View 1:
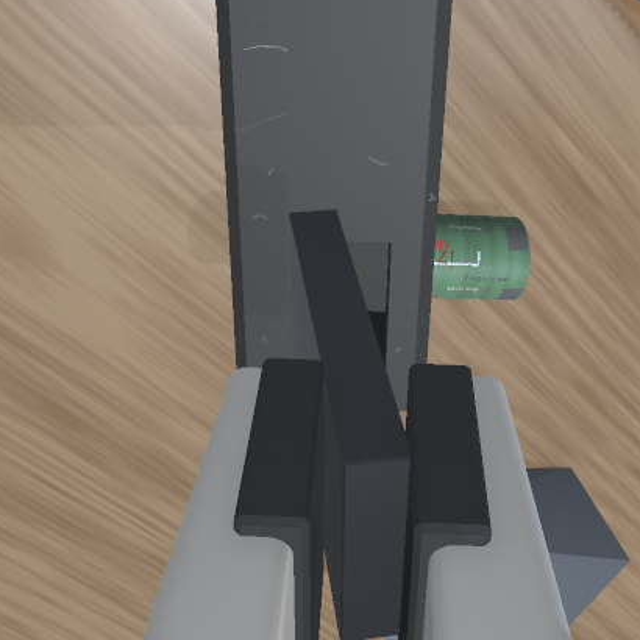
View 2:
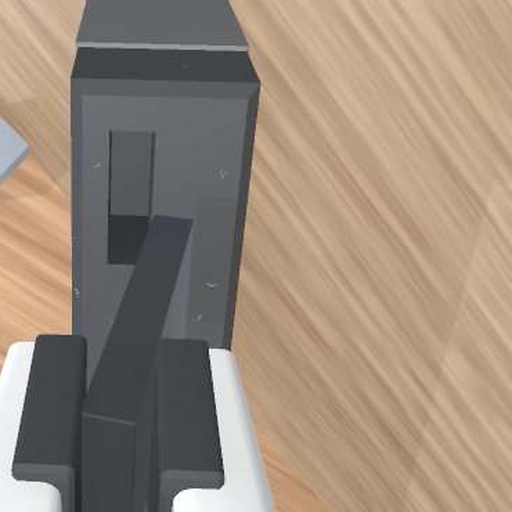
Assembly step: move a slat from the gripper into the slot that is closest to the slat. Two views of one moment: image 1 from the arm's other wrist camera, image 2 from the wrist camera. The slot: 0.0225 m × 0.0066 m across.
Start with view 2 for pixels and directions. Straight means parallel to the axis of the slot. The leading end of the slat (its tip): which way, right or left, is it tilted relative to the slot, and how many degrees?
Right, 12°
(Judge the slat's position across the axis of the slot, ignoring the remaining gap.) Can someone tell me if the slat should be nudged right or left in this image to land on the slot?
It should be nudged left.
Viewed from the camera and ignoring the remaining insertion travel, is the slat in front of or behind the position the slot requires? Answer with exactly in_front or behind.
behind
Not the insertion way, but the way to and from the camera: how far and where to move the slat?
9.5 mm closer to the camera
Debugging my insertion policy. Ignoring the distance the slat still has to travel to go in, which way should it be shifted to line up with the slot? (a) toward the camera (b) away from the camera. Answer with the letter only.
a
